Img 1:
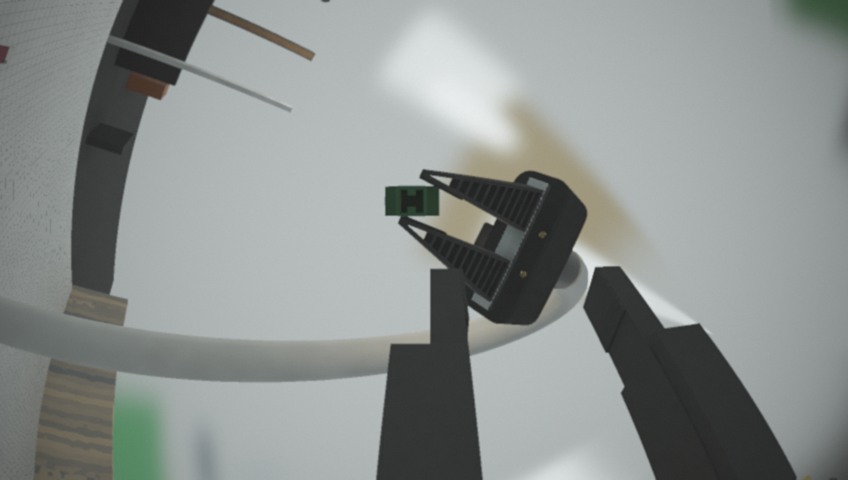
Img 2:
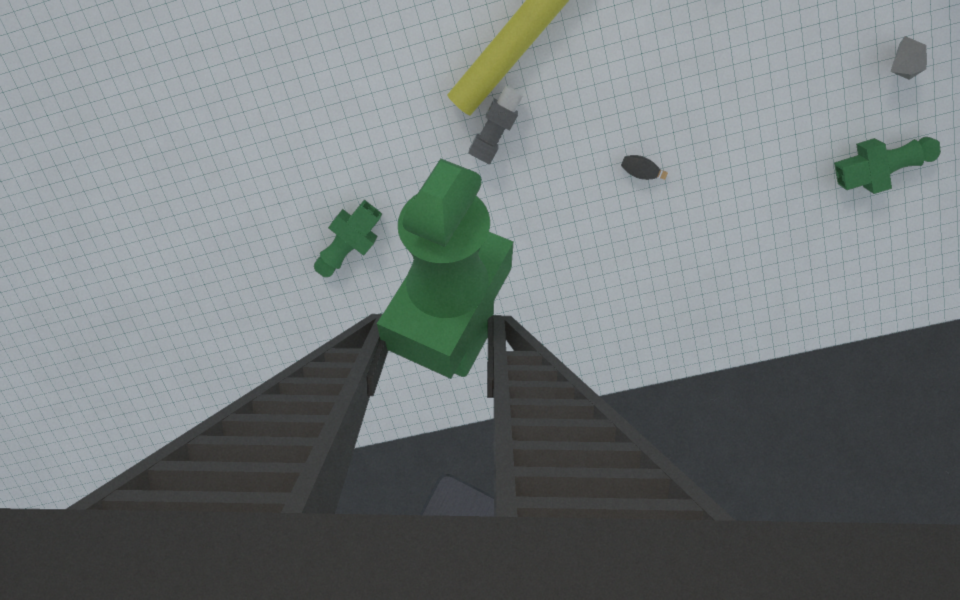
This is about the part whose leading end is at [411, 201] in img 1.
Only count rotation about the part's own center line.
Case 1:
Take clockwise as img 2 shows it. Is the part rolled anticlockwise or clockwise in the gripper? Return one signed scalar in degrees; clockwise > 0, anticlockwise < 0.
+25

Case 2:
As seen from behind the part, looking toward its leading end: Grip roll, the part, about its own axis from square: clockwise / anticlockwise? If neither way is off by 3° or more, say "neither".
Clockwise

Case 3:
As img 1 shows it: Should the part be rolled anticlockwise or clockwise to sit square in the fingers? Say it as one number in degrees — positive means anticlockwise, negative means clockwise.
-25

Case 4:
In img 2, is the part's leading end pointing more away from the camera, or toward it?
Away

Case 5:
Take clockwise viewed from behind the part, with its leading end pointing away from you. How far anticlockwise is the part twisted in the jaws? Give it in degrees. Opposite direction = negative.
-25
